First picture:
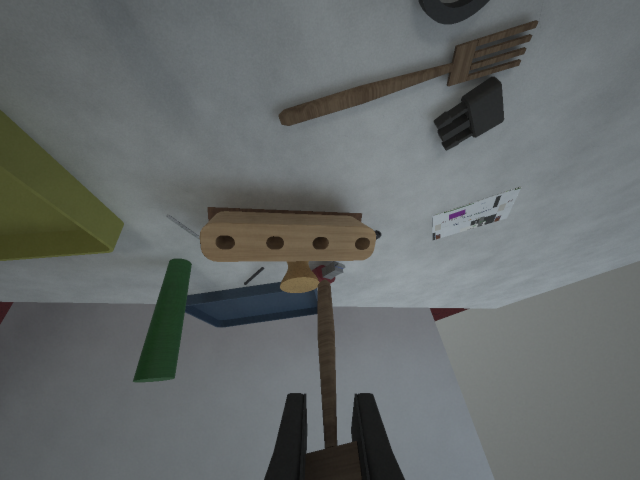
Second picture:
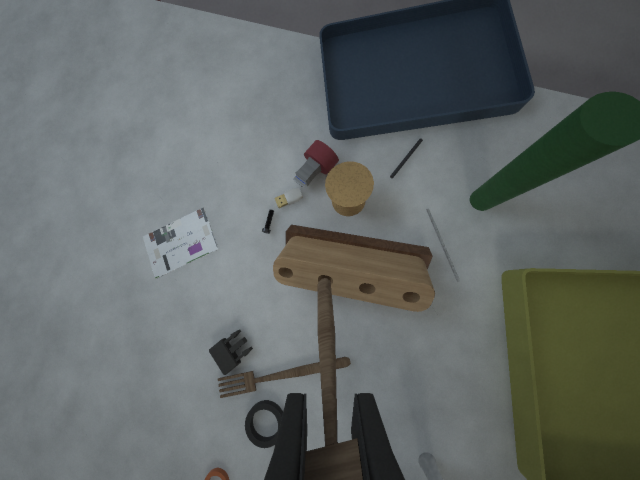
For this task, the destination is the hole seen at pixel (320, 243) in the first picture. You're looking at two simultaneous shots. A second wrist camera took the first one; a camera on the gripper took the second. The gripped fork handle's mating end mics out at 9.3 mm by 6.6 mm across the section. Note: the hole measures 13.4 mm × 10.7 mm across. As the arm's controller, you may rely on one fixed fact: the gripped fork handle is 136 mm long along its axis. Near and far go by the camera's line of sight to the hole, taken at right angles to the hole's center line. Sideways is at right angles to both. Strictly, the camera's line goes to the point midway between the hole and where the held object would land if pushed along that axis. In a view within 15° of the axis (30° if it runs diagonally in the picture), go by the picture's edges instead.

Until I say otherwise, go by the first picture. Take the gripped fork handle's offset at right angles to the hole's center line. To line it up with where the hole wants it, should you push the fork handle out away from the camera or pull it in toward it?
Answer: Pull in
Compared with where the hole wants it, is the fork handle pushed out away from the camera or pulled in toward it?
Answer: Pushed out
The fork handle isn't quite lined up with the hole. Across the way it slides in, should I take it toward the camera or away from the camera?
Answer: toward
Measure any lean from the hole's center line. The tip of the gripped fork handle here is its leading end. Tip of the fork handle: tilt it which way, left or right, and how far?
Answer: 13° to the left
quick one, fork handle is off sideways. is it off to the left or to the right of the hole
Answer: to the left
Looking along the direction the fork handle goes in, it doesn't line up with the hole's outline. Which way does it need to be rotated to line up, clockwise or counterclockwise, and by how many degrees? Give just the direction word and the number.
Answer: clockwise 30
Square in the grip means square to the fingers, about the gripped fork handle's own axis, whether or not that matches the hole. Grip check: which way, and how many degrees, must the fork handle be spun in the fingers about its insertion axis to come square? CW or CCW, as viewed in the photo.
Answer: CW 25°
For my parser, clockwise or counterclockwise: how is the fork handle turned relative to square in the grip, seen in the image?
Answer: counterclockwise
